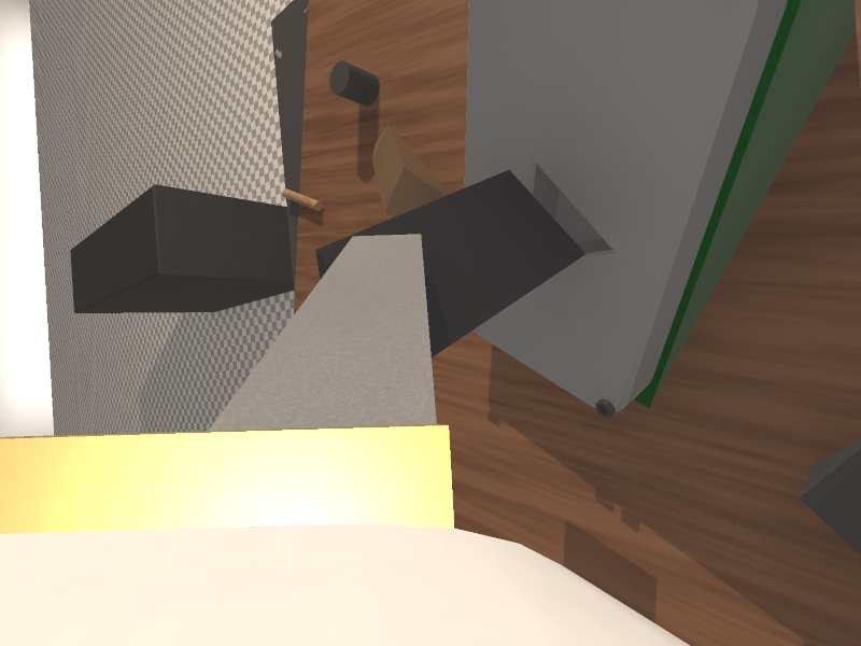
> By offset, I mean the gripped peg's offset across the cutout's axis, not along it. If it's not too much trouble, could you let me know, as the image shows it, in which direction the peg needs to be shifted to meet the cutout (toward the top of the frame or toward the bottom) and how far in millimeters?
Toward the bottom of the frame, 2 mm
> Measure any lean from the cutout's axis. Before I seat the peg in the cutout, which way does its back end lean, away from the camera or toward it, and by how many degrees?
Toward the camera, by 3.8 degrees.
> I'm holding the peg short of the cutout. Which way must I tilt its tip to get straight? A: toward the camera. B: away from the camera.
A
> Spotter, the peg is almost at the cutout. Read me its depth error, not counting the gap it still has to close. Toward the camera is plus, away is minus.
-2 mm
